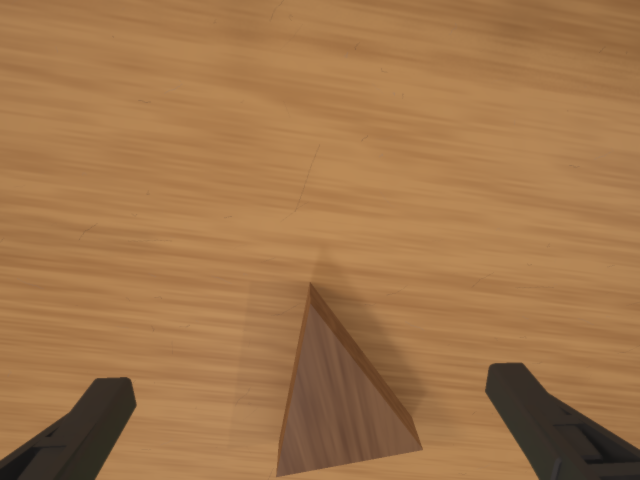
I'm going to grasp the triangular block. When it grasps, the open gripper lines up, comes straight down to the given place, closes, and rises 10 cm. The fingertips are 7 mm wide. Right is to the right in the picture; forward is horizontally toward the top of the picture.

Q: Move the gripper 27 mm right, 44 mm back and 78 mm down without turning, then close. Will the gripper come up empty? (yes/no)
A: no
